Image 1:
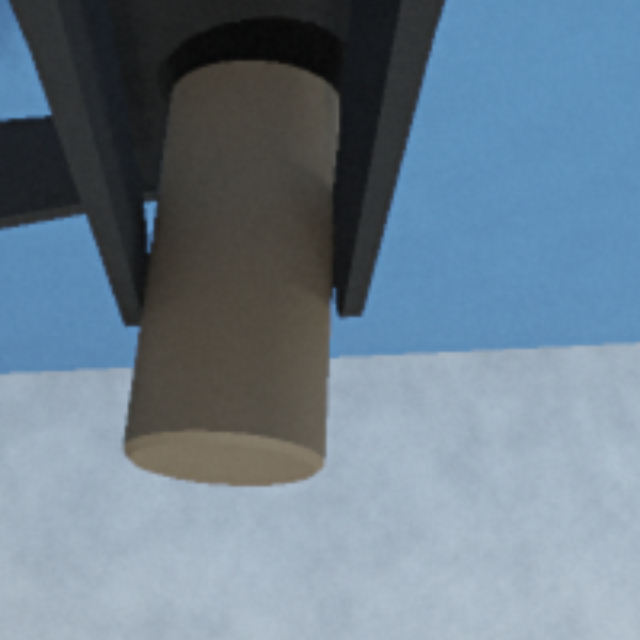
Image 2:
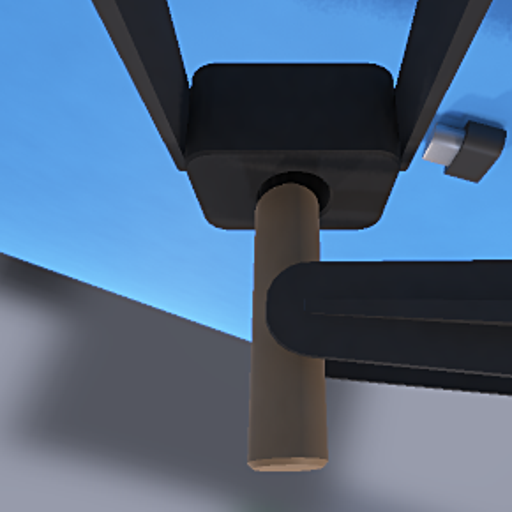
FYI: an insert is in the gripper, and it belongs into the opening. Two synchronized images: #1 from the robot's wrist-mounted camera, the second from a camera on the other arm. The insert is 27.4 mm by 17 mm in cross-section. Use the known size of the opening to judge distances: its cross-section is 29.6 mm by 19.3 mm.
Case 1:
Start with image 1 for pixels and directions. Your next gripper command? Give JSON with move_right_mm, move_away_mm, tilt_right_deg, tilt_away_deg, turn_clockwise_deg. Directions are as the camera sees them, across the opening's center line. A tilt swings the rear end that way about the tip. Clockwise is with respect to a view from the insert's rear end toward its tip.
{"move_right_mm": -0.2, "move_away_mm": -2.4, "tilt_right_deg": 6, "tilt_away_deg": 0, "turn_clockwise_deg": -8}
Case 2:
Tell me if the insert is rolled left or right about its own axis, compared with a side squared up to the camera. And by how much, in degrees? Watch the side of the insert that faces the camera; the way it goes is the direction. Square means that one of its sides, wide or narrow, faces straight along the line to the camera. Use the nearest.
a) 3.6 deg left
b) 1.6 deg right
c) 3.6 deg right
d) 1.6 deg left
a
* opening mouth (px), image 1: [253, 73]
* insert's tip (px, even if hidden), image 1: [255, 97]
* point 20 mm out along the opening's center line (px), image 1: [258, 170]
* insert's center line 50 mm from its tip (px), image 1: [231, 367]
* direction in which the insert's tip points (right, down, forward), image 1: [0.08, -0.92, 0.39]
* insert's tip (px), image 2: [286, 209]
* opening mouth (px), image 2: [295, 200]
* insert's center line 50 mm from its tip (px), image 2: [287, 396]
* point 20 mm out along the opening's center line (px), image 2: [295, 268]
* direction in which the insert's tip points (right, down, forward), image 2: [-0.01, -0.89, 0.46]
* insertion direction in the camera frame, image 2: [-0.01, -0.93, 0.37]
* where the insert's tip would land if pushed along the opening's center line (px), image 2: [286, 200]
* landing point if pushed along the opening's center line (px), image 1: [254, 84]
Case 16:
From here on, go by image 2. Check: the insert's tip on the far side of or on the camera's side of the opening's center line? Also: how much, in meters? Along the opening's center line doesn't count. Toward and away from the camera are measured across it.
0.000 m
